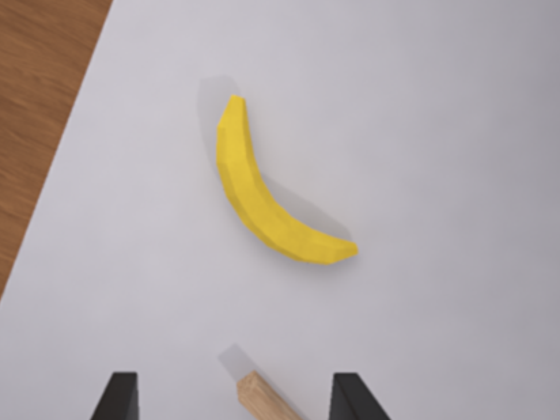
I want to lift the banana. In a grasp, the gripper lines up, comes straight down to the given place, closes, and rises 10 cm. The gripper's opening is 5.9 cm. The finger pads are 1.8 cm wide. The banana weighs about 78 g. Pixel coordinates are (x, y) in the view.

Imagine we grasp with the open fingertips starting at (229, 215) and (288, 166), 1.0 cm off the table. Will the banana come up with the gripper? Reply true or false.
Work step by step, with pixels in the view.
Way in: clear.
The fingers overlap it by 1.6 cm from their tips.
Width at the pads: 2.8 cm
Once gripped, the pads press on it head-on.
Weight: about 78 g
Center of mass: (269, 204), 1.6 cm horizontally from the middle of where it's gripped
The pads can hold that.
Answer: true
